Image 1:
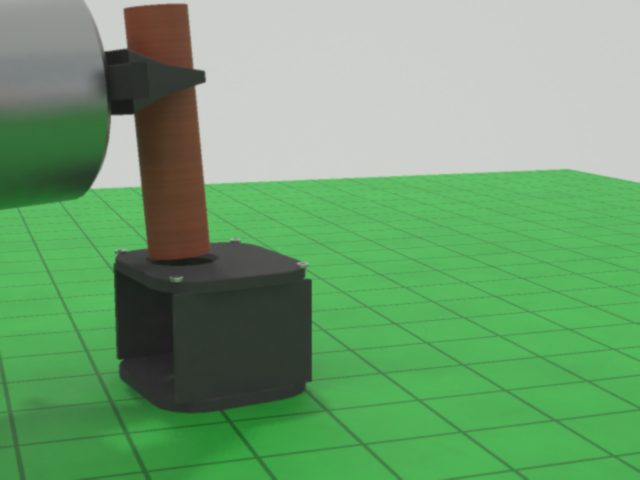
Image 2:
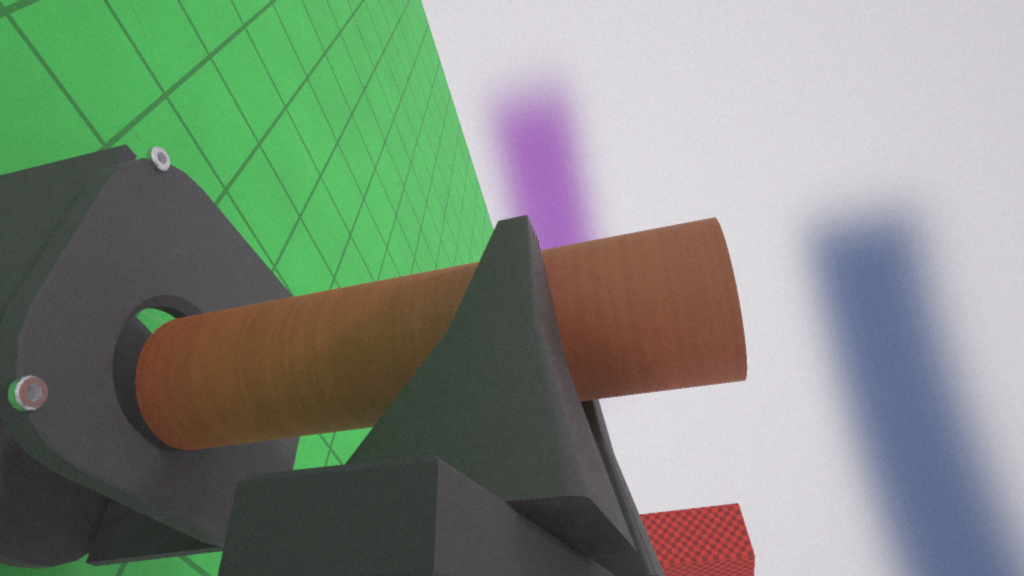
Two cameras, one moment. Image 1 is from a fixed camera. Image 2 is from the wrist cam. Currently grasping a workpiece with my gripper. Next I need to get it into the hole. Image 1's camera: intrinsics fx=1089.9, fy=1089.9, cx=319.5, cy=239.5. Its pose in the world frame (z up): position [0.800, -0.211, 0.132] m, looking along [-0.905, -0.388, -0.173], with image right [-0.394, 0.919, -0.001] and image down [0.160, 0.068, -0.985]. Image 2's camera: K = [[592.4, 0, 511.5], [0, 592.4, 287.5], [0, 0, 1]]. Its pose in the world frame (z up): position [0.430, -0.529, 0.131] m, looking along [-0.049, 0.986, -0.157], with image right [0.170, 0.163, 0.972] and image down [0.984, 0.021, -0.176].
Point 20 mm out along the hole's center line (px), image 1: (181, 209)
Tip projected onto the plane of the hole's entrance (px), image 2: (180, 384)

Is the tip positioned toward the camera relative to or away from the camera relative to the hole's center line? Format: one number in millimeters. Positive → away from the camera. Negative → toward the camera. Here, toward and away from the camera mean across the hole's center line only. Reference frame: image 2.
0.3
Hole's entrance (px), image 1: (182, 258)

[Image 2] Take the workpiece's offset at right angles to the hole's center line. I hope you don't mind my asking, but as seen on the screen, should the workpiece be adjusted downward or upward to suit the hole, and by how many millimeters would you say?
Upward, 2.5 mm

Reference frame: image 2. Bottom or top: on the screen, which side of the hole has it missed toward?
bottom

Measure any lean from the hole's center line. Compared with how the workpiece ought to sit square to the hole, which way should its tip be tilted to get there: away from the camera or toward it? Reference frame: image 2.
Toward it
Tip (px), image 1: (179, 253)
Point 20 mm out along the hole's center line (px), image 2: (274, 354)
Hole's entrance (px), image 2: (177, 371)
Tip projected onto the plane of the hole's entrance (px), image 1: (179, 259)
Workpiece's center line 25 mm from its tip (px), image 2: (309, 363)
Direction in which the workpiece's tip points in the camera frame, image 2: [-0.96, 0.17, 0.23]
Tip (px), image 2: (192, 382)

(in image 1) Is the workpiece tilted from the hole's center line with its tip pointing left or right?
Right

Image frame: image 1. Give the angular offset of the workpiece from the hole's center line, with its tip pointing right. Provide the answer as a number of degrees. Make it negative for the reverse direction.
4
